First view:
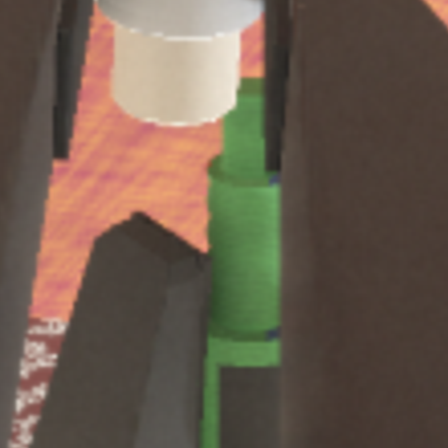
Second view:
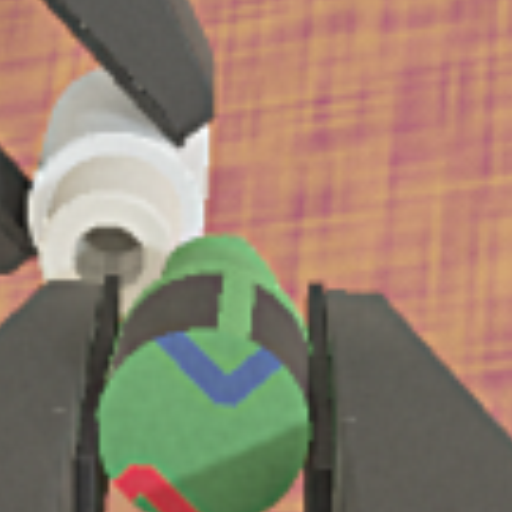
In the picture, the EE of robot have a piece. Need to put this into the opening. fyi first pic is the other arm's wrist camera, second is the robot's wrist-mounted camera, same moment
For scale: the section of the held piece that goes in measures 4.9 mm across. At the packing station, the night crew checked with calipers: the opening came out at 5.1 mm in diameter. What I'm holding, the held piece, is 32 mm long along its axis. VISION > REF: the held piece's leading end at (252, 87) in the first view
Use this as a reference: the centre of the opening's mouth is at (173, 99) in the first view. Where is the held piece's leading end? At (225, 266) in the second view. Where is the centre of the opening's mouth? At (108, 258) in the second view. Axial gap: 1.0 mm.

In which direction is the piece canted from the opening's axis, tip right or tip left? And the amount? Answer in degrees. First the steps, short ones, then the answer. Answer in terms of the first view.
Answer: Tip at (252, 87)
30 mm back along its center line: (248, 427)
If it were straight, that would be at (229, 406)
The difference has a component of 20.3 px right
At about 11.82 px/mm, that's 20.3 / 11.82 = 1.7 mm
Its back end leans asin(1.7 / 30) = 3° that way, so its tip points left
Final answer: 3 deg left
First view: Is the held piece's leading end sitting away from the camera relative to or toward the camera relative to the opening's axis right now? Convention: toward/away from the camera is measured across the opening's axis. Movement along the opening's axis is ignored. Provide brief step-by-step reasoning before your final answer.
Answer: The first view: tip at (252, 87), opening at (173, 99)
The second view: tip at (225, 266), opening at (108, 258)
Let g be the gap along the axis, d the offset away from the first view's camera, and s the offset to the right in the first view
s ≈ 6.1 mm
In the first view it looks -1.4 mm out along the axis: 0.9 g - 0.43 d + 0.01 s = -1.4
In the second view it looks -0.7 mm out along the axis: 0.39 g + 0.6 d - 0.7 s = -0.7
Solving: g = 0.9 mm, d = 5.3 mm
Final answer: away
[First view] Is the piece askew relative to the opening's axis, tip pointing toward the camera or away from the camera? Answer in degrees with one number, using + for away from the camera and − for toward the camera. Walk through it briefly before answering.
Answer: Tip at (252, 87)
30 mm back along its center line: (248, 427)
If it were straight, that would be at (229, 406)
The difference has a component of 21.0 px toward the camera
At about 6.88 px/mm, that's 21.0 / 6.88 = 3.1 mm
Its back end leans asin(3.1 / 30) = 6° that way, so its tip points away from the camera
Final answer: 6
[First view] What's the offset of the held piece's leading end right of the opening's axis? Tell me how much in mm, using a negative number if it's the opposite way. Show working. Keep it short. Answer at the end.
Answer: Tip at (252, 87), opening at (173, 99)
Gap along the axis ≈ 1.0 mm
Pushed straight in, it lands at (253, 76)
Its miss has a component of 77.5 px right
Scale that way ≈ 12.64 px/mm
Offset = 77.5 / 12.64 = 6.1 mm
Final answer: 6.1
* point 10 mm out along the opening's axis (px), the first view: (167, 214)
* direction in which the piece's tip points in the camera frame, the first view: [0.01, -0.98, -0.22]
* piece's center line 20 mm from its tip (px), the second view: (213, 359)
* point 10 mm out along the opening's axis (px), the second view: (99, 317)
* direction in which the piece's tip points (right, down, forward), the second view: [0.02, -0.30, 0.96]
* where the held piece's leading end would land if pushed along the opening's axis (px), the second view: (226, 261)
